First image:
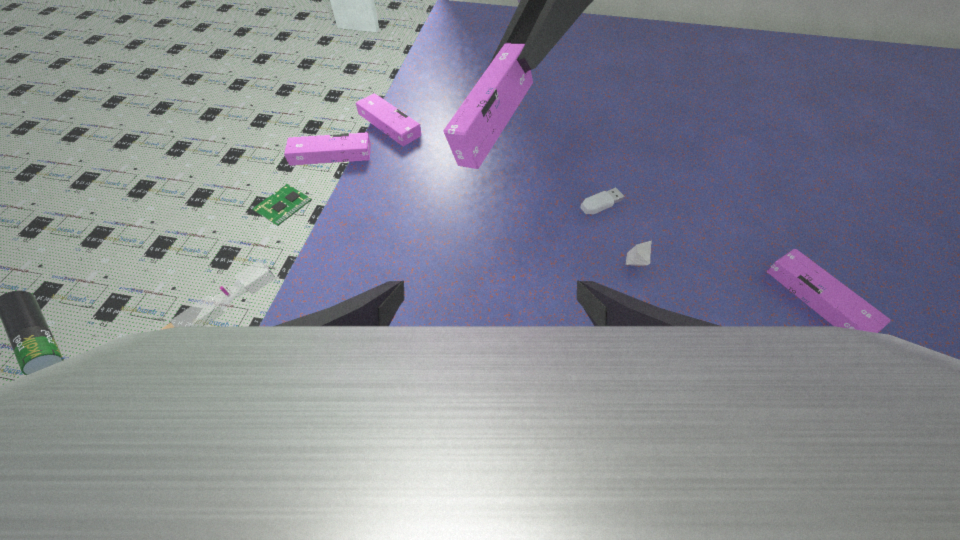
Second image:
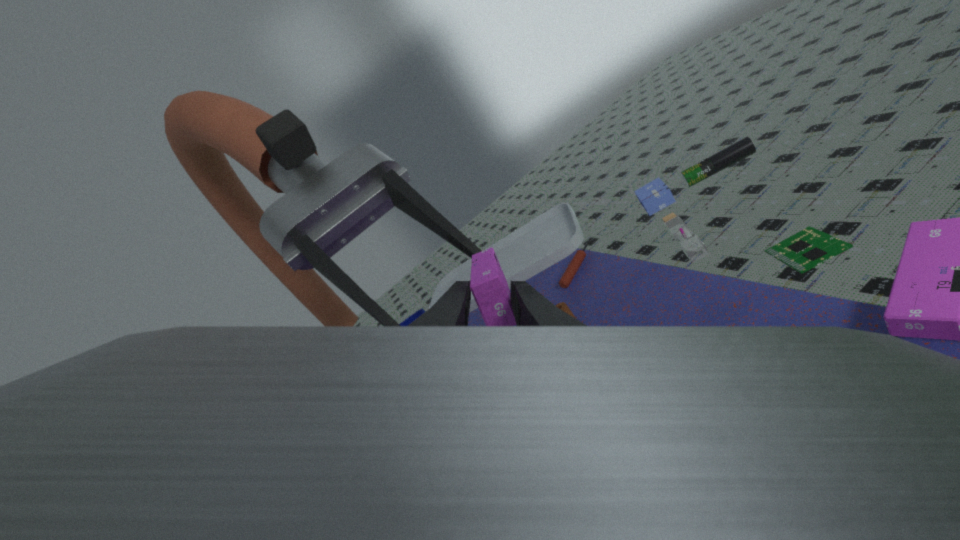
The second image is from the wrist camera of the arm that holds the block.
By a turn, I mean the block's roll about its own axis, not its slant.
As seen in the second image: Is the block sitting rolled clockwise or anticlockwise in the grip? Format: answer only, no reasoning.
Anticlockwise
